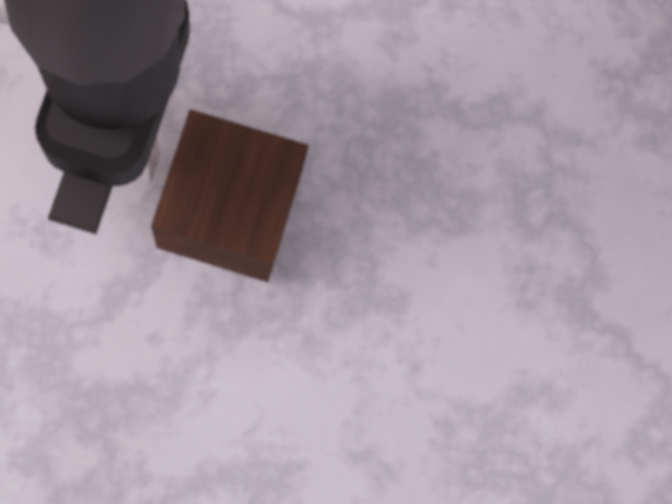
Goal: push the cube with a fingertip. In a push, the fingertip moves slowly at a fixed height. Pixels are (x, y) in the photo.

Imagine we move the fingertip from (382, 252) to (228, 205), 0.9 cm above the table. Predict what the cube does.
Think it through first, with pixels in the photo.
In the photo, it goes mostly left.
The center of mass is at (230, 198). Projected to the push's height, it's at (229, 206).
The push's line passes through the center of mass.
Pushing left, through the center of mass, slides it with almost no turn.
Answer: It slides along with almost no turn.
